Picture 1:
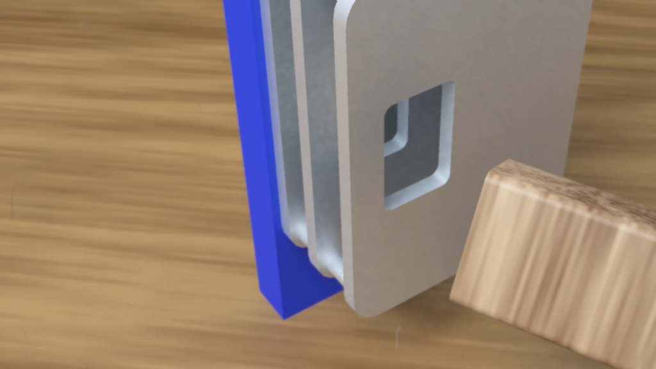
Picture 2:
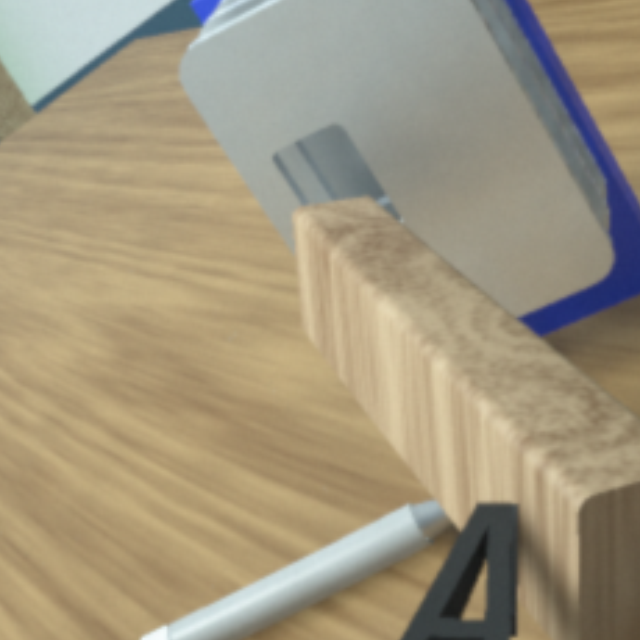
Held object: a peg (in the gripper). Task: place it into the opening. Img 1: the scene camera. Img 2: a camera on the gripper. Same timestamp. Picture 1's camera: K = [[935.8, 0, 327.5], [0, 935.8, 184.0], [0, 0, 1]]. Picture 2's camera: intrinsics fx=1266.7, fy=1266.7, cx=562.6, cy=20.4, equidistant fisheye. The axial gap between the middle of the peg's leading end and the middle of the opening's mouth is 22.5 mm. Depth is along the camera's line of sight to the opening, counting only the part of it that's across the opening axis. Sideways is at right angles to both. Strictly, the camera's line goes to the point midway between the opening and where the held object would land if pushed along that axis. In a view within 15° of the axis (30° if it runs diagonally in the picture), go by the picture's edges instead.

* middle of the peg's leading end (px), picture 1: x=480, y=229
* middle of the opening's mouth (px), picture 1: x=418, y=147
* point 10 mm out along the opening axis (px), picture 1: x=446, y=171
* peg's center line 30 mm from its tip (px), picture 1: x=618, y=280
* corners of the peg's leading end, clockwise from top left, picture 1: x=487, y=171, x=511, y=157, x=473, y=279, x=447, y=303
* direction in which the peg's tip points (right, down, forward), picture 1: [-0.87, -0.33, 0.36]
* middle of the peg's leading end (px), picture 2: x=339, y=266
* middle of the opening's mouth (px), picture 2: x=337, y=190
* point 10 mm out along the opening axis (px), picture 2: x=331, y=211
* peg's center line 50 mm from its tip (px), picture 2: x=421, y=353
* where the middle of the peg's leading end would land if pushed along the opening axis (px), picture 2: x=352, y=216
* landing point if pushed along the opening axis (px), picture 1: x=416, y=173
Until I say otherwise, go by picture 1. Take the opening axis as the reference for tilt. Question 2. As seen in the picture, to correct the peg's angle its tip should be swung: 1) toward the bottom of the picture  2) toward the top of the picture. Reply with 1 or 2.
2
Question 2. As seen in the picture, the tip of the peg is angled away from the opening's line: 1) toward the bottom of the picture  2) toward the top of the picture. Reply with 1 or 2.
1
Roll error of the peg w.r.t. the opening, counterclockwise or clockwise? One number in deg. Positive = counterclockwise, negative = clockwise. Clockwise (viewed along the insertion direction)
-28.4
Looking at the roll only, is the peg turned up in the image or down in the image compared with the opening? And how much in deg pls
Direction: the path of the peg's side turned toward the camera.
up, 28.4 deg
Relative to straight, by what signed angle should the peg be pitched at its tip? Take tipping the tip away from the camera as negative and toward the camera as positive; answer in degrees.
-20.0°
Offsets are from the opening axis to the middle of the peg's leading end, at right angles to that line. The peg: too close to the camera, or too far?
Too far
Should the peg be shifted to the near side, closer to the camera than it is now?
Yes
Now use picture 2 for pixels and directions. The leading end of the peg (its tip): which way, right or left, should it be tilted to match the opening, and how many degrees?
Right, 21.4°
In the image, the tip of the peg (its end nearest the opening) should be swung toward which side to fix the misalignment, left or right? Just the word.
right
